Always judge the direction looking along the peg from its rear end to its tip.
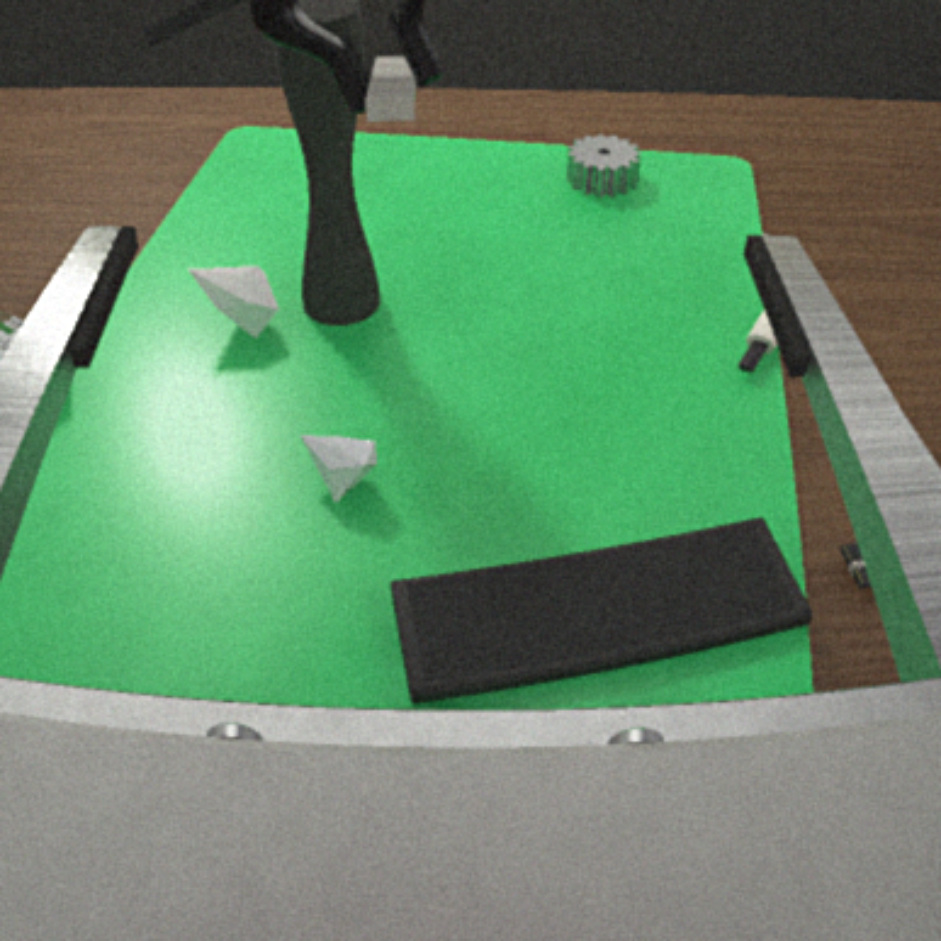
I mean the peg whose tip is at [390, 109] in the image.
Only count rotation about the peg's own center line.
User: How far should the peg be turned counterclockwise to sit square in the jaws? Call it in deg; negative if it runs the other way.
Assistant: -22

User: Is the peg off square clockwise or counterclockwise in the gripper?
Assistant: Counterclockwise
